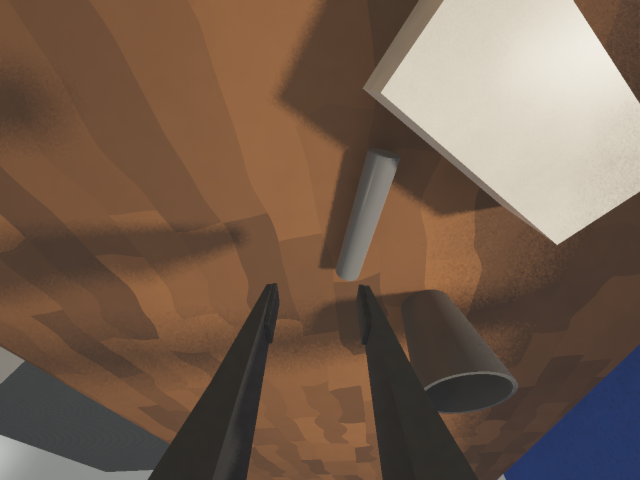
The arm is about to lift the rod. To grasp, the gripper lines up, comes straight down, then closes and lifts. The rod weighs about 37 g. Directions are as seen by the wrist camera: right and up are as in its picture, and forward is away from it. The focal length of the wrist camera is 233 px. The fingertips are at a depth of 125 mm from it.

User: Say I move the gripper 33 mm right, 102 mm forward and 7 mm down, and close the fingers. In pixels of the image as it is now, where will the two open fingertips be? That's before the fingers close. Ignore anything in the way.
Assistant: [331, 275] and [374, 276]

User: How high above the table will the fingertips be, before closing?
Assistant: 5 mm

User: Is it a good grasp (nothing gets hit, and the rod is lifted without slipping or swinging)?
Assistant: No.

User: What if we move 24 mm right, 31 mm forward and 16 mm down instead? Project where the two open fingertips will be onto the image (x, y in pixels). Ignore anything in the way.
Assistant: [323, 306] and [386, 307]

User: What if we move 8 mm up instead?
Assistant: [278, 279] and [357, 280]

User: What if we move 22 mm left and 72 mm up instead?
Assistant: [237, 158] and [315, 160]
